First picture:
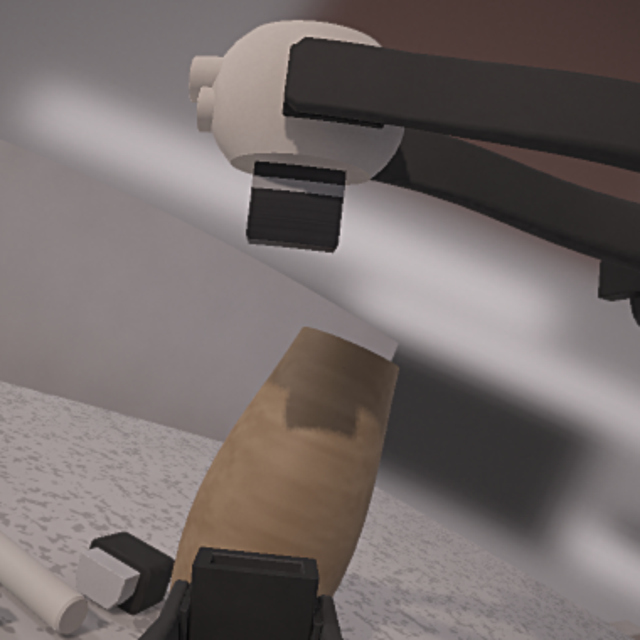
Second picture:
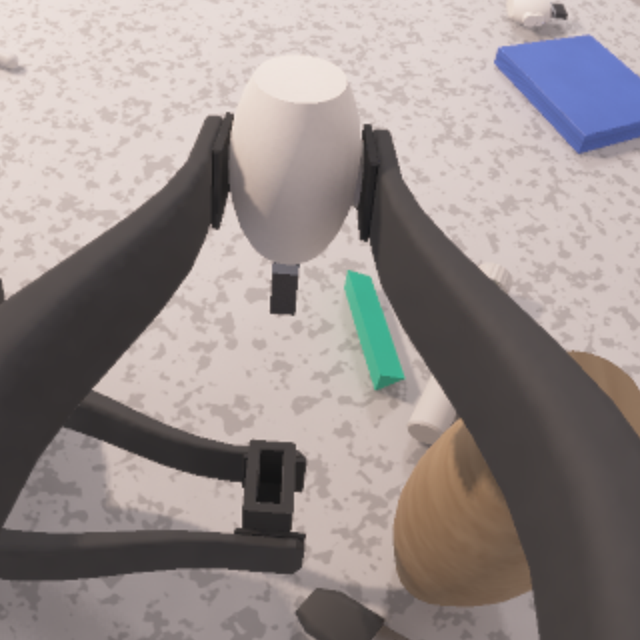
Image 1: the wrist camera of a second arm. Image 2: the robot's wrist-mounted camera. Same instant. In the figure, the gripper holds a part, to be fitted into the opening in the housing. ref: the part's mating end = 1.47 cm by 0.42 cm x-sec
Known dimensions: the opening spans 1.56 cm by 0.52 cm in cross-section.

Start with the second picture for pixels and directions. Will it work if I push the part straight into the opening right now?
Yes. It's lined up and straight, so guide it straight in.
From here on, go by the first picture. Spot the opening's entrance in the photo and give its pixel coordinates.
[256, 562]
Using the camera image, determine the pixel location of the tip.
[291, 245]
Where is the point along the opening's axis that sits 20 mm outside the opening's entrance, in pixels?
[269, 446]
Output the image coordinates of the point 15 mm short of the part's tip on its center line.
[301, 161]
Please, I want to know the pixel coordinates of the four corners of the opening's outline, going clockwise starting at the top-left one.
[213, 552], [301, 562], [302, 572], [209, 562]
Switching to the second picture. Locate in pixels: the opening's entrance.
[270, 475]
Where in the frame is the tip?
[284, 290]
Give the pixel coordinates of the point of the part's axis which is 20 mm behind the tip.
[291, 190]
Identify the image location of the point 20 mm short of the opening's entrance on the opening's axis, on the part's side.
[274, 416]
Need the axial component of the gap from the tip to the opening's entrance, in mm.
53.0 mm
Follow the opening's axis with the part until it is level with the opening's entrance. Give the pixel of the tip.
[270, 475]
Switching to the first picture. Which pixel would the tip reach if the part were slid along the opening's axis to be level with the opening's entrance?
[256, 562]
